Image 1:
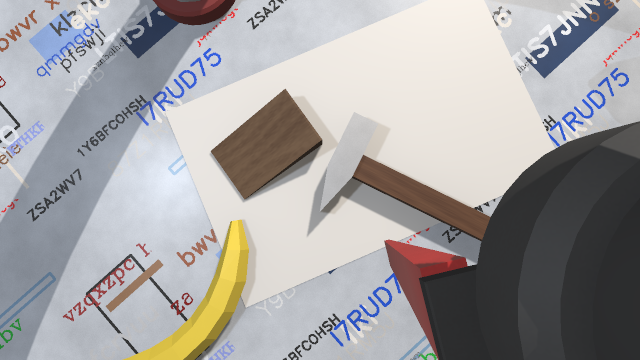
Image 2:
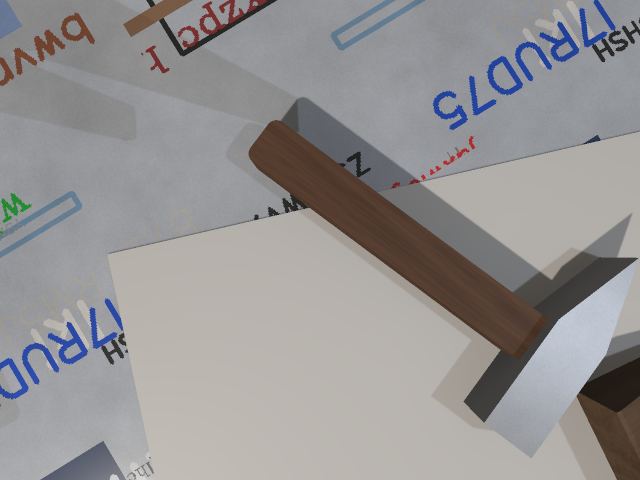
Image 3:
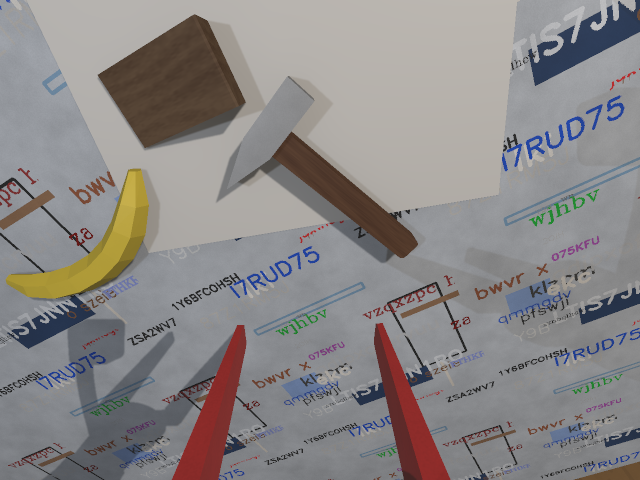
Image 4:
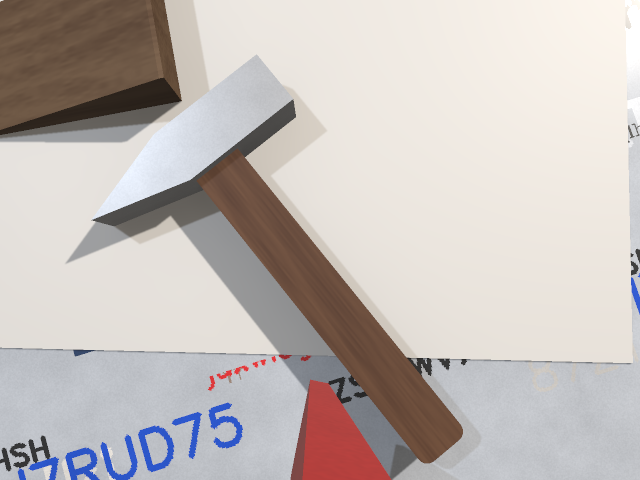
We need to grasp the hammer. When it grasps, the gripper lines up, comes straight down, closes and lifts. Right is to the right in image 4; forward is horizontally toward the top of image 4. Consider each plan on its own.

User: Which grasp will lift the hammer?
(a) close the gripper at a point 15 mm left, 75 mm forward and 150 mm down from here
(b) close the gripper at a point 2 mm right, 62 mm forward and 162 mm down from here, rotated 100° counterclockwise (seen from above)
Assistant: (a)

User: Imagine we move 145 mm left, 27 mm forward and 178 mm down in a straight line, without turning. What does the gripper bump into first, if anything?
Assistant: The banana

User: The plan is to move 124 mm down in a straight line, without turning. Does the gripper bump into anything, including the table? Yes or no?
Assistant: No

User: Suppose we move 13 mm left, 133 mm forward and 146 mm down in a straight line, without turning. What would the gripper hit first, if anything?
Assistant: The wooden wedge

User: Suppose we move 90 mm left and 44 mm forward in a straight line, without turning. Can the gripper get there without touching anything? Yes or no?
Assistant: Yes
